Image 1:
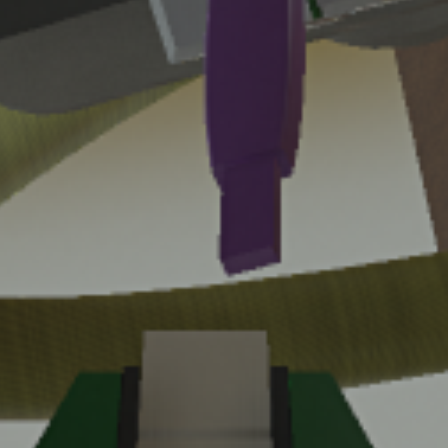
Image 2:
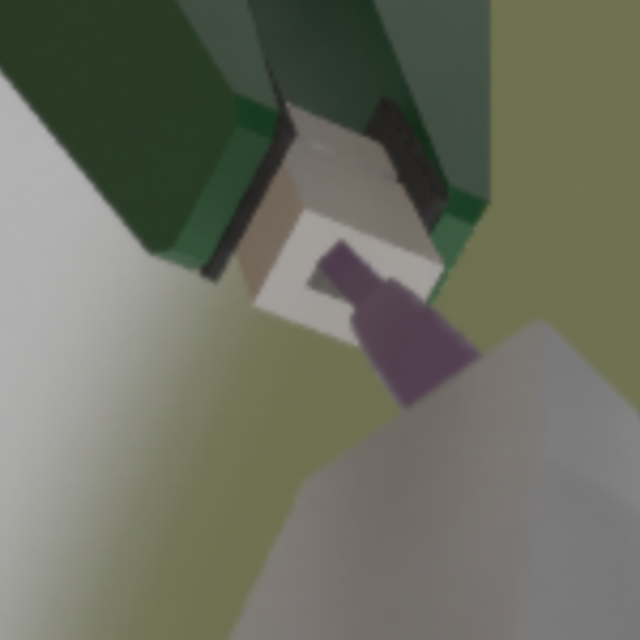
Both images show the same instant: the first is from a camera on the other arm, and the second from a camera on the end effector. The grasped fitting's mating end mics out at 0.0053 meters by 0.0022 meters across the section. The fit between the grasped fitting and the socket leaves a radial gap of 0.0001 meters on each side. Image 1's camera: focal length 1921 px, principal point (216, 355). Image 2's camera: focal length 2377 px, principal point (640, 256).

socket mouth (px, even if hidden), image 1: (205, 367)
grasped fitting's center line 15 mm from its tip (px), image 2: (418, 346)
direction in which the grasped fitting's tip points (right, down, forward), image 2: [-0.34, -0.25, 0.91]
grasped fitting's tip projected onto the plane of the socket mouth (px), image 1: (251, 325)
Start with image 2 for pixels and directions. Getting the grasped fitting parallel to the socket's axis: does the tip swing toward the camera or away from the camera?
toward
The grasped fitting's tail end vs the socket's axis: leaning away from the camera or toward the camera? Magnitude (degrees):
8° toward
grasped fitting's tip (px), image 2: (357, 277)
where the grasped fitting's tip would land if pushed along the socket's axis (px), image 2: (327, 208)
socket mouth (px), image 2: (349, 285)
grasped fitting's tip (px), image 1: (249, 261)
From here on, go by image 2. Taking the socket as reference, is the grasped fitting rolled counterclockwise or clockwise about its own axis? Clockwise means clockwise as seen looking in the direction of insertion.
clockwise
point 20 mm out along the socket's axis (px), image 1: (206, 252)
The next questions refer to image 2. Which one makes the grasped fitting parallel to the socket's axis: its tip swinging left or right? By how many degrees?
6° right
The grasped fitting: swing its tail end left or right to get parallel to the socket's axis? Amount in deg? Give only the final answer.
6° left
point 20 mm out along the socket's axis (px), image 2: (409, 425)
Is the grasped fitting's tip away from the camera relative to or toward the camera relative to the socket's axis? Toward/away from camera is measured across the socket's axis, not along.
toward
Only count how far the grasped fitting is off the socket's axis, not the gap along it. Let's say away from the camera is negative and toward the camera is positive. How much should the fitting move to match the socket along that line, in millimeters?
-5.9 mm
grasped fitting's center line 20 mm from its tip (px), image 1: (252, 131)
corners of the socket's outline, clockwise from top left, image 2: (321, 255), (393, 285), (377, 315), (304, 286)
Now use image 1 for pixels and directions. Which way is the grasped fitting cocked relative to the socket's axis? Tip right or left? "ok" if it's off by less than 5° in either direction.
ok
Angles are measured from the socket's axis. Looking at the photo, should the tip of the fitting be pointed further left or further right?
It should be pointed further right.
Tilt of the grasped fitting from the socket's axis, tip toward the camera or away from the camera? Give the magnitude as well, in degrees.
10° away
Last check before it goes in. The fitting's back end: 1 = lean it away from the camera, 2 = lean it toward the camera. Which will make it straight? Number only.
1
